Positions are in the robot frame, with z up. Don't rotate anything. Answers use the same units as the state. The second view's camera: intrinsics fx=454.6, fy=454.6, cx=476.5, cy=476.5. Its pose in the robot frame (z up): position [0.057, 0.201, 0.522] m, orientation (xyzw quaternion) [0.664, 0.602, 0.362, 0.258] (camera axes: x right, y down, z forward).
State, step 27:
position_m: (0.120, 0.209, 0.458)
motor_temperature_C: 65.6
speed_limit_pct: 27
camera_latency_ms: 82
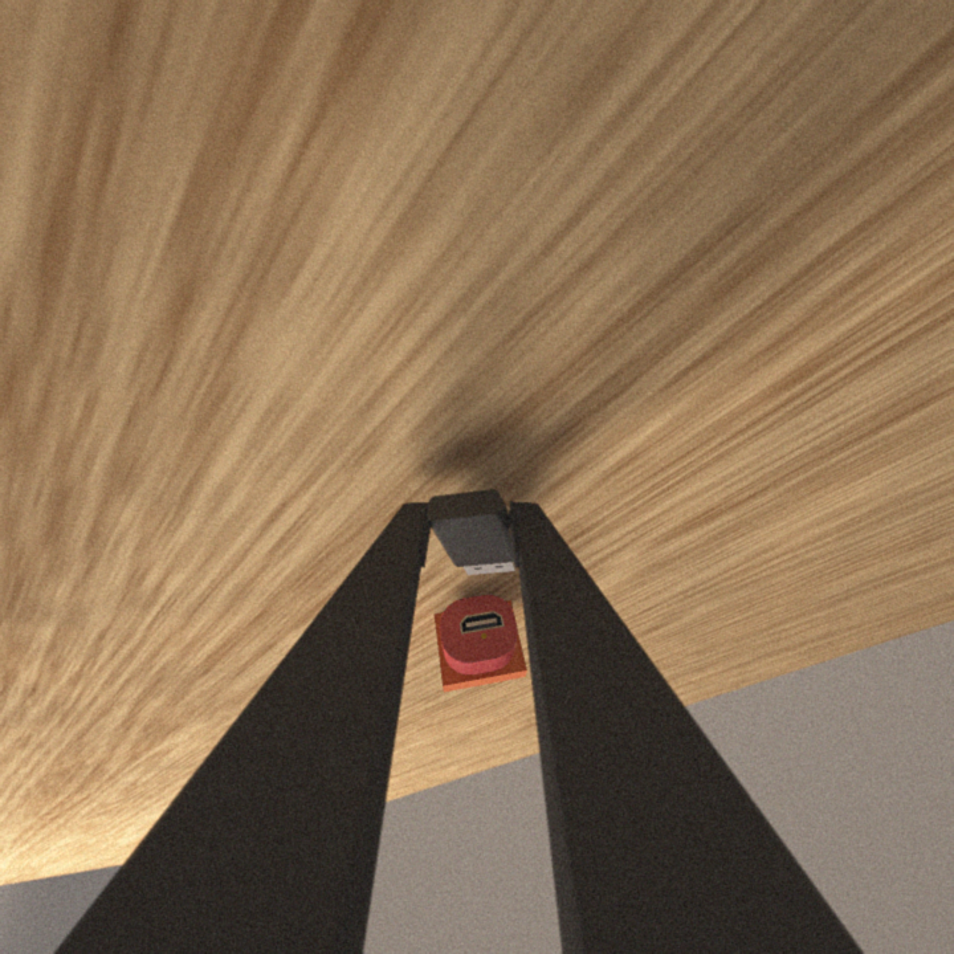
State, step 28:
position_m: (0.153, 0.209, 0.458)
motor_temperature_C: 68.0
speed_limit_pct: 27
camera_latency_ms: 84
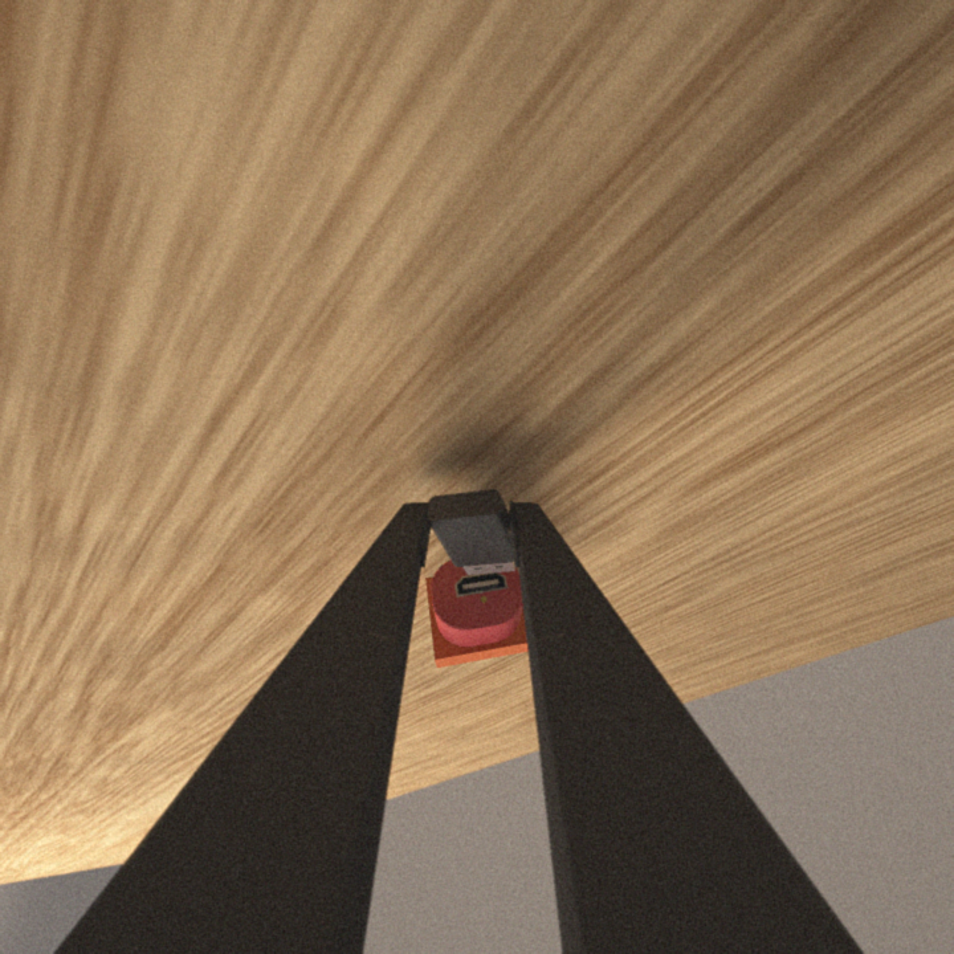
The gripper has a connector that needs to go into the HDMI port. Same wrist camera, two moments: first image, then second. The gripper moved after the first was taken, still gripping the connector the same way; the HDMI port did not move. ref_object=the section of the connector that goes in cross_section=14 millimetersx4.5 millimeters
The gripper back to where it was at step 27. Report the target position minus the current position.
(-0.033, 0.000, 0.000)
